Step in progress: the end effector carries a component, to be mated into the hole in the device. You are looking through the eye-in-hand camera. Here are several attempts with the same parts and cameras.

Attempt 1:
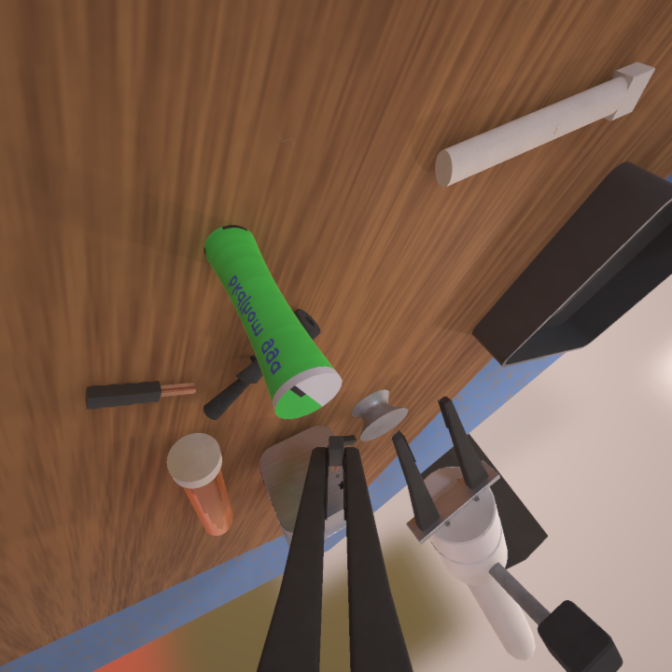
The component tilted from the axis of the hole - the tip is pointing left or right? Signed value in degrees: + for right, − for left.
-1
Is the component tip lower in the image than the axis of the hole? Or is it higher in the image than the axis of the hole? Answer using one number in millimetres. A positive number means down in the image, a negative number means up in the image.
-1
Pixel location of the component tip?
x=334, y=469
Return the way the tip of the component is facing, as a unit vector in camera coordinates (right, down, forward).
[-0.02, 0.61, 0.80]

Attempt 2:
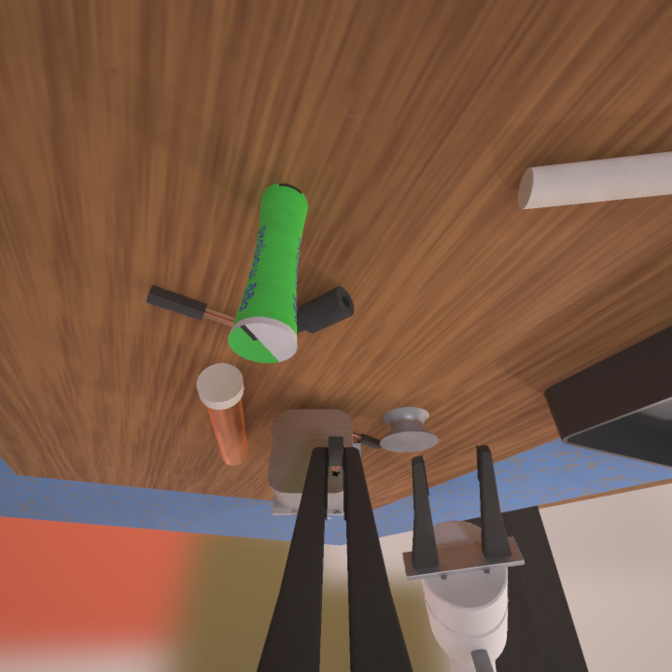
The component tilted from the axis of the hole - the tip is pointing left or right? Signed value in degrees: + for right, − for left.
0
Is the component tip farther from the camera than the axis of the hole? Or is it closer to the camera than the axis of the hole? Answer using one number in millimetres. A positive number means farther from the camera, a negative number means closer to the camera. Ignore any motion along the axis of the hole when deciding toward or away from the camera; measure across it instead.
-5
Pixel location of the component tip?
x=335, y=468
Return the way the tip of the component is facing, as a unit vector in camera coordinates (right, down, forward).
[0.00, 0.60, 0.80]

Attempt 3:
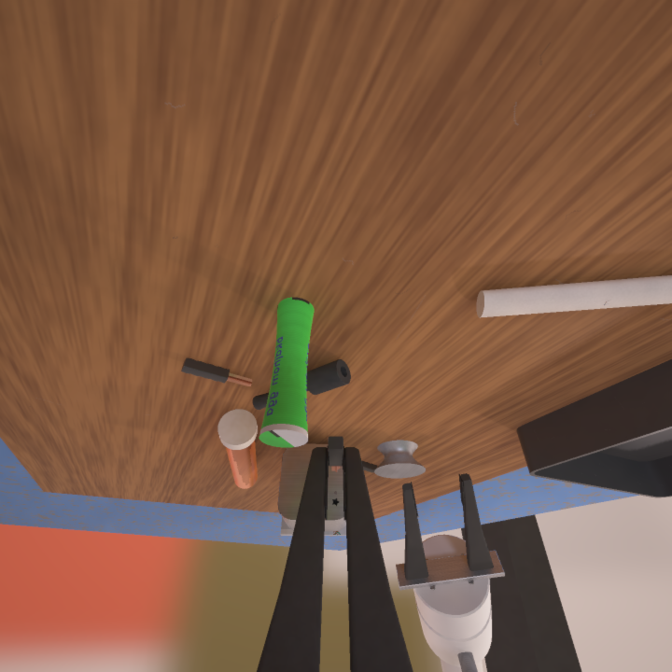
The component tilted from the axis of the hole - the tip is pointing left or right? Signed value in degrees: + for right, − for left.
0
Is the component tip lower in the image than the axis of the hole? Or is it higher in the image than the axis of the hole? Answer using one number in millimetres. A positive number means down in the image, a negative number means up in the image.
0
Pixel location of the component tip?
x=335, y=468
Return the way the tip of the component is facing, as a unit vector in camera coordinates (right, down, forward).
[0.00, 0.60, 0.80]

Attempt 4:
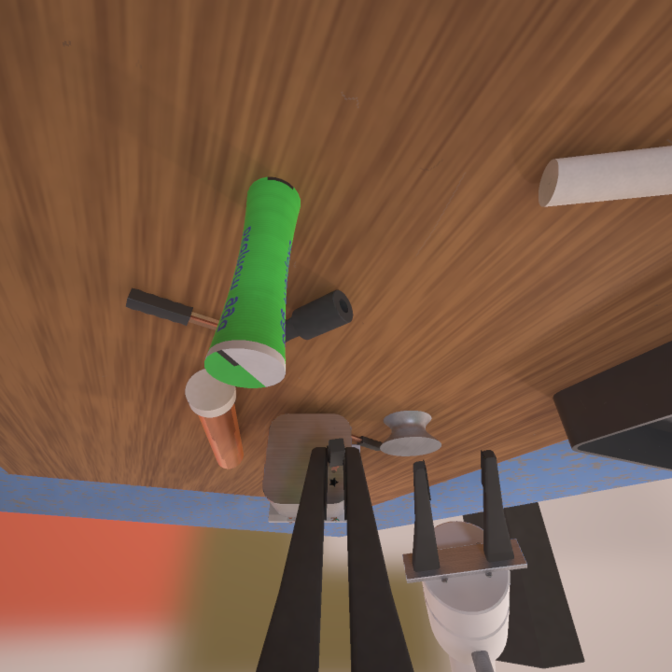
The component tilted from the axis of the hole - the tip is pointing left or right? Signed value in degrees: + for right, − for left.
-2
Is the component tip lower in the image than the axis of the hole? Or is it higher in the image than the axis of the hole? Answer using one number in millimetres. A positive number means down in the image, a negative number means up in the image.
-3
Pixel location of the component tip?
x=334, y=467
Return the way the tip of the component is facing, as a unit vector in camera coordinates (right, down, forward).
[-0.03, 0.56, 0.83]

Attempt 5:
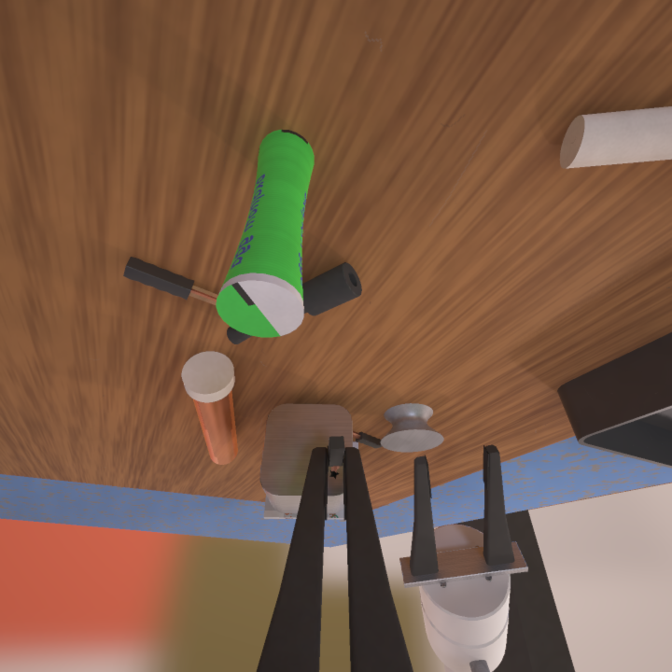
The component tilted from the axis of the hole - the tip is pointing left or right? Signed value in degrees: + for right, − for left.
0
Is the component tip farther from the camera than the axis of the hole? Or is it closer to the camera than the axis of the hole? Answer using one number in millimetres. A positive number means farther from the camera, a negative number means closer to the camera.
0
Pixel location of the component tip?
x=334, y=468
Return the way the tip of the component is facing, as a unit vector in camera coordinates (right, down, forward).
[-0.03, 0.60, 0.80]

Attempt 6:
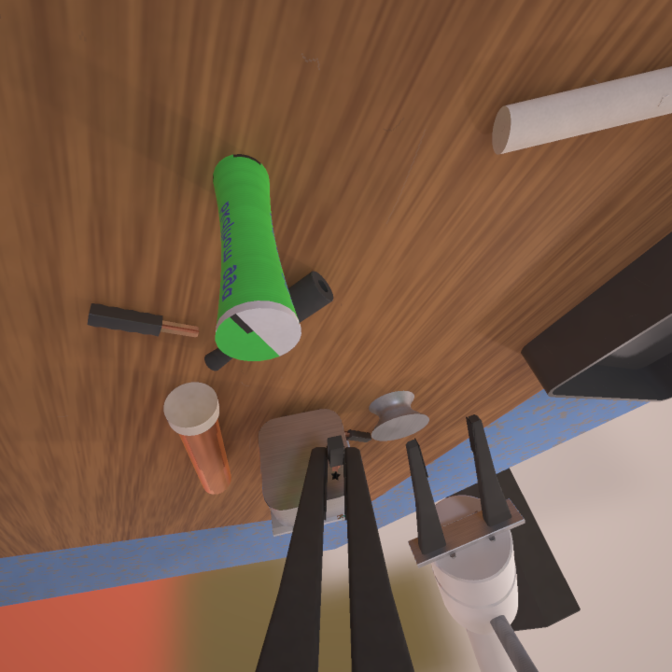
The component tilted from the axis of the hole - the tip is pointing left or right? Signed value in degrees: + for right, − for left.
0
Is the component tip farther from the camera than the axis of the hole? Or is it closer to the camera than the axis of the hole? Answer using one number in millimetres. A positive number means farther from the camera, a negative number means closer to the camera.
0
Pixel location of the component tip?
x=335, y=468
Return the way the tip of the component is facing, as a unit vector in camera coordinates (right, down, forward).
[0.00, 0.60, 0.80]

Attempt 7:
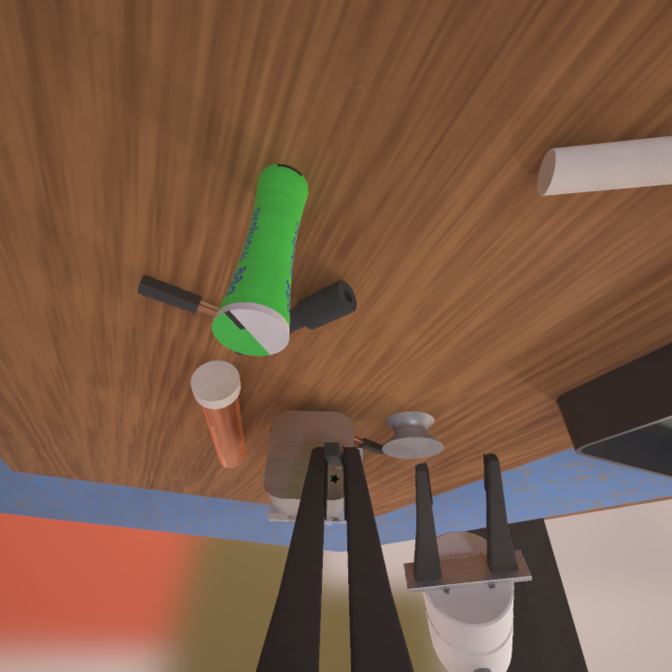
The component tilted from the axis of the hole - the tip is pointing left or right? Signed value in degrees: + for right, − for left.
5
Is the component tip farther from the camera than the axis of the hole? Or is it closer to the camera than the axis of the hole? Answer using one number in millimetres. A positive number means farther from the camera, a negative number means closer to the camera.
1
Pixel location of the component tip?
x=338, y=465
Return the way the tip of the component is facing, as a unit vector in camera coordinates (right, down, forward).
[0.09, 0.50, 0.86]

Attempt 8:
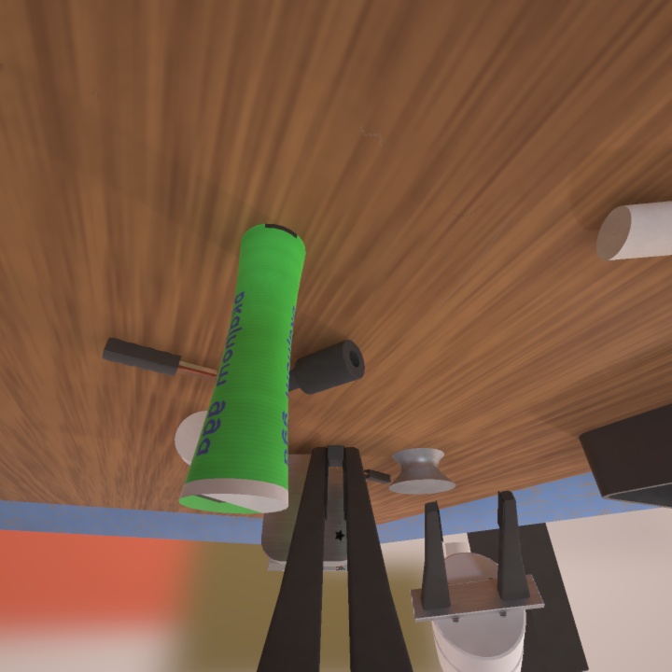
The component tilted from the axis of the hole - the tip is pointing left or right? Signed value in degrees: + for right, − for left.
0
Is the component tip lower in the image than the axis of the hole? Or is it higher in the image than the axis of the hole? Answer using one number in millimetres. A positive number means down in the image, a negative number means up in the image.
-29
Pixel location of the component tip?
x=335, y=464
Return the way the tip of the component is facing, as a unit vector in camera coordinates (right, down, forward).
[0.00, 0.46, 0.89]
